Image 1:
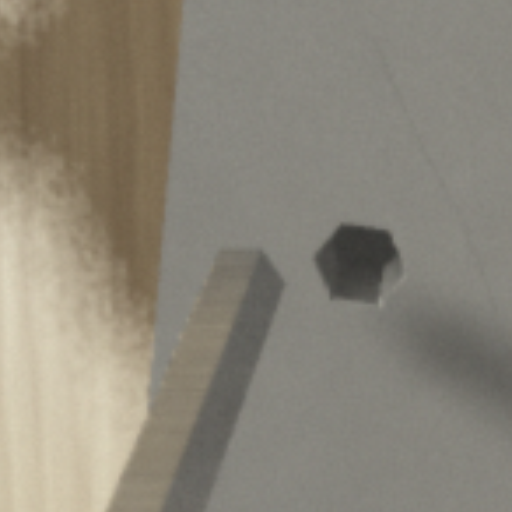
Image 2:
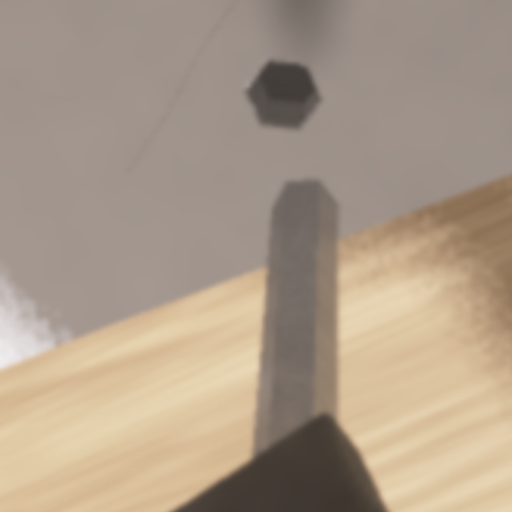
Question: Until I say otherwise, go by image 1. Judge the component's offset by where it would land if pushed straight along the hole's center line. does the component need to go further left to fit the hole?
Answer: no

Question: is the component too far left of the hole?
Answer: yes

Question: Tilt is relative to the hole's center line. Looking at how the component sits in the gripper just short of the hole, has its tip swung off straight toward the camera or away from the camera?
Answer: Its tip has swung 3° toward the camera.

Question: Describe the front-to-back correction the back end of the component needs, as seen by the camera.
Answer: Leaning toward the camera

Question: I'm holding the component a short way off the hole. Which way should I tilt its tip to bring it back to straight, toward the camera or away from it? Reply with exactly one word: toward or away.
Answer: away

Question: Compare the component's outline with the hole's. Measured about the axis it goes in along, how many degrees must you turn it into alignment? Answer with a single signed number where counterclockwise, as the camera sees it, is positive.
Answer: -11 degrees

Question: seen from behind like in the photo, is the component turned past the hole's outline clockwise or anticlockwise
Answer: anticlockwise

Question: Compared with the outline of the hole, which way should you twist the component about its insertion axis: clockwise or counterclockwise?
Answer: Twist it clockwise.

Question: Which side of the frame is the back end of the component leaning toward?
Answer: Left
